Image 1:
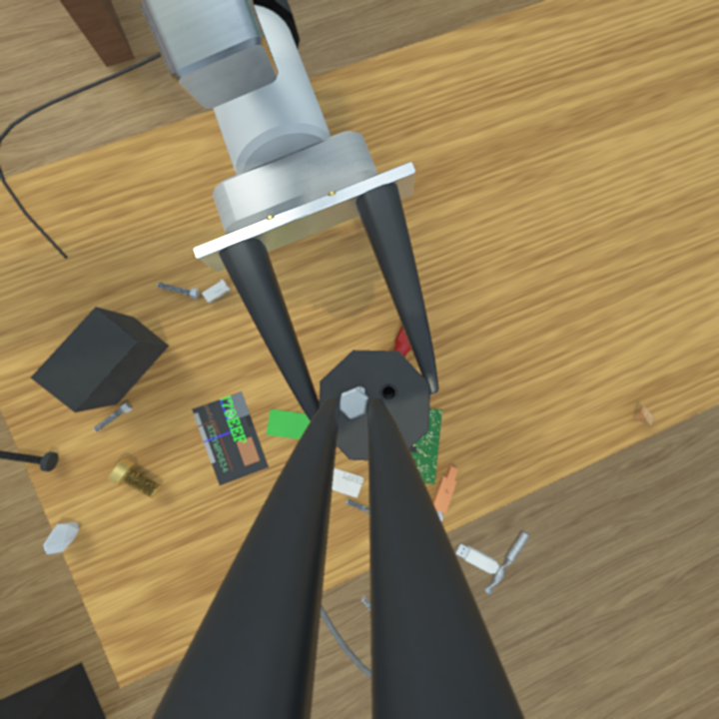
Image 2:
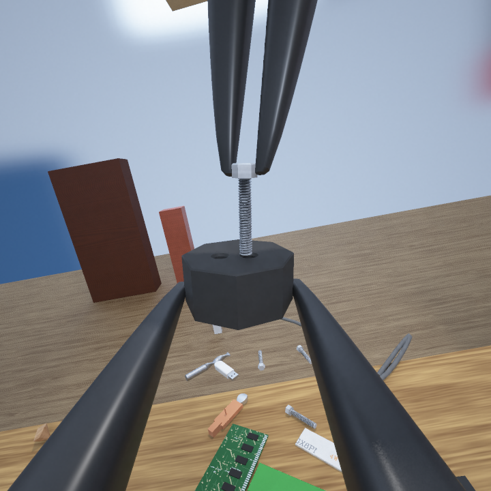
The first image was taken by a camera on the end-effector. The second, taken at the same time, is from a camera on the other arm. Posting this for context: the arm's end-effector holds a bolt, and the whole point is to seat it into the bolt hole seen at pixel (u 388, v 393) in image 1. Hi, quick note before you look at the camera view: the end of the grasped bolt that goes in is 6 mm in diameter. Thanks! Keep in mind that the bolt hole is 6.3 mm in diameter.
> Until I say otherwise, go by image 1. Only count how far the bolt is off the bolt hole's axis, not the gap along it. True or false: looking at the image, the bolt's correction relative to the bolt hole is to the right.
True
